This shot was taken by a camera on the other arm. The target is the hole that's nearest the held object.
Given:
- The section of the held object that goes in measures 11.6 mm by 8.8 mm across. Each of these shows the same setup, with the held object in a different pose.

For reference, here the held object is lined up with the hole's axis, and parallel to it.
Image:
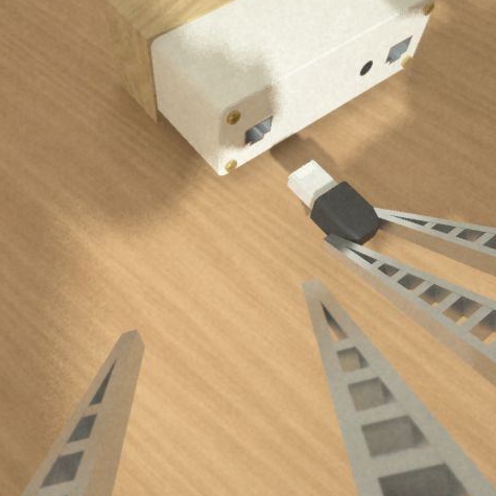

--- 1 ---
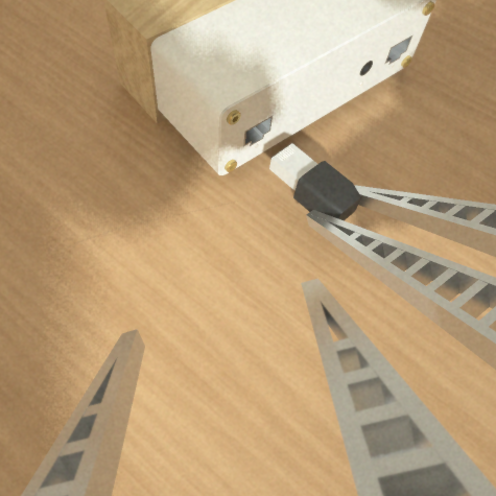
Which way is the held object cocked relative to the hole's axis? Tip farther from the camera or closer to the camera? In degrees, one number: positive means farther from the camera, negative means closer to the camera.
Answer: -3
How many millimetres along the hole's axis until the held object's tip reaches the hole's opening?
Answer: 11.9 mm

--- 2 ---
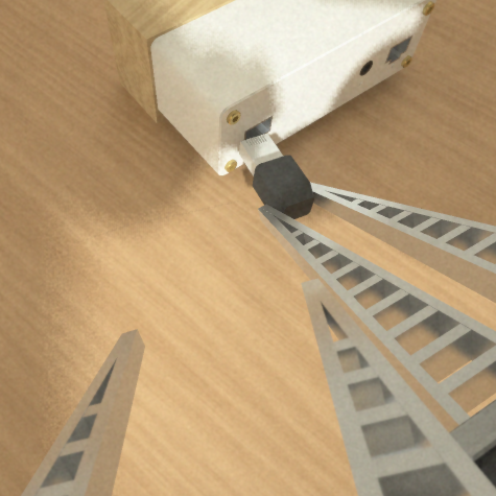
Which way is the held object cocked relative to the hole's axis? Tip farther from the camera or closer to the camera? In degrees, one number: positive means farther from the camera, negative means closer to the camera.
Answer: +9
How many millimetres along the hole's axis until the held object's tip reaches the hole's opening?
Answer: 3.7 mm

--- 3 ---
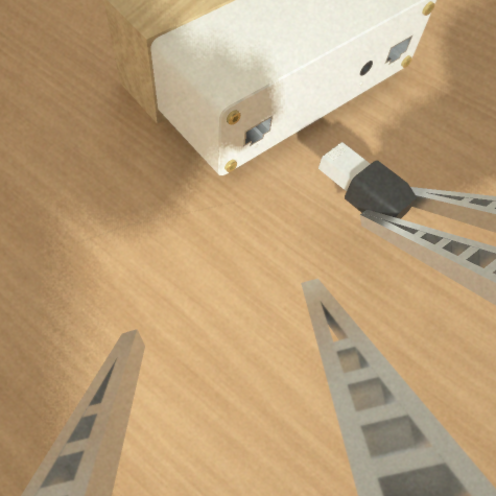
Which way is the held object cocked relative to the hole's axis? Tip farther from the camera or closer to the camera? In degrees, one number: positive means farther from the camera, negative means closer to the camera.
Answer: -3
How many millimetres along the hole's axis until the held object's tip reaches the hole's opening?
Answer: 25.5 mm
